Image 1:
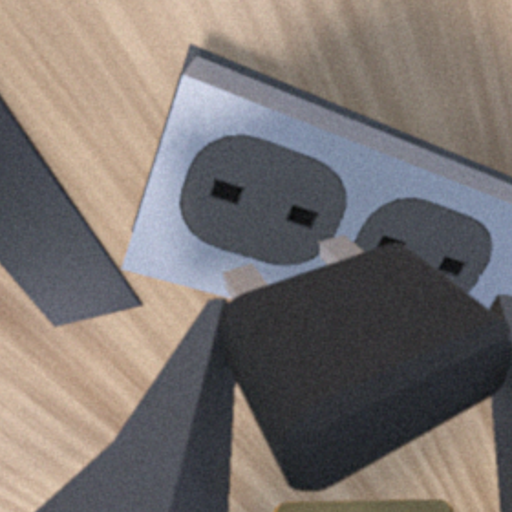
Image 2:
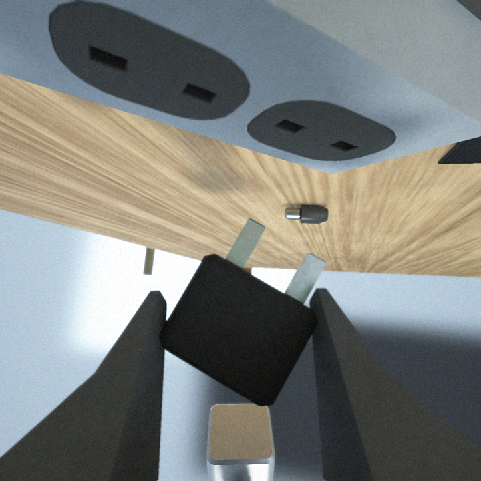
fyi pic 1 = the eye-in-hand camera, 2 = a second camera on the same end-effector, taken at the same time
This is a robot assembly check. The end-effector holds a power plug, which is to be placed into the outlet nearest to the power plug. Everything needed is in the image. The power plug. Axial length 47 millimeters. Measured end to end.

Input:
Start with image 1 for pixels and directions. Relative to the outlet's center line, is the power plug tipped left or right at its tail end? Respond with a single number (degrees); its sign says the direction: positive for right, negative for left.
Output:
22
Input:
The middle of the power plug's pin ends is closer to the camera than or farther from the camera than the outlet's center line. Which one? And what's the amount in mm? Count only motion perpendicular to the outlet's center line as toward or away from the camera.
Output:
closer, 3.4 mm
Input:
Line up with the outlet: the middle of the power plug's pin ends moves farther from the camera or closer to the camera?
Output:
farther
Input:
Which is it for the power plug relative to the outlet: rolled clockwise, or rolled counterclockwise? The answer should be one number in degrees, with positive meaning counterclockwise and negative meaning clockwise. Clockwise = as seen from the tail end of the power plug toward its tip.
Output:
26
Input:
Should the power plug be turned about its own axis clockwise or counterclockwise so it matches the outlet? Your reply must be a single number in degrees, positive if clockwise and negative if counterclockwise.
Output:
26
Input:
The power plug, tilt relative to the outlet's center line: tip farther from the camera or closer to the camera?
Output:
farther
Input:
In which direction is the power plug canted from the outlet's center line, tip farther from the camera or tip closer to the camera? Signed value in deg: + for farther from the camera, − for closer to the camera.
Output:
2
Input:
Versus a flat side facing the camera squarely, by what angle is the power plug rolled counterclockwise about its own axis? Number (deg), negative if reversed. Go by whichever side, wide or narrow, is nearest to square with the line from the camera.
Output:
-29
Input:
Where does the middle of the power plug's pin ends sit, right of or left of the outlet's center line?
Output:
right
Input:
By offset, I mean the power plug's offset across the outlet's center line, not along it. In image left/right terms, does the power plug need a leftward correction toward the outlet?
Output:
Yes
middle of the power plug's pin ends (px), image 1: (286, 259)
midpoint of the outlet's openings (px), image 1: (265, 205)
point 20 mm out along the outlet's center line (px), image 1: (264, 241)
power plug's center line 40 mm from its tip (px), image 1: (390, 378)
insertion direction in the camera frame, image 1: [-0.14, -0.44, 0.89]
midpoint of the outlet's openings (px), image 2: (318, 137)
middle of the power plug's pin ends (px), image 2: (286, 239)
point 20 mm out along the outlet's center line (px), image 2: (310, 198)
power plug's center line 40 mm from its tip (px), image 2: (224, 349)
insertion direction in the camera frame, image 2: [0.13, -0.99, 0.06]
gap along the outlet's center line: 33.5 mm
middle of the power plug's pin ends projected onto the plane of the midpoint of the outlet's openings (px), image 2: (299, 138)
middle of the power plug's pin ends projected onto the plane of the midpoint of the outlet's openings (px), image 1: (283, 193)
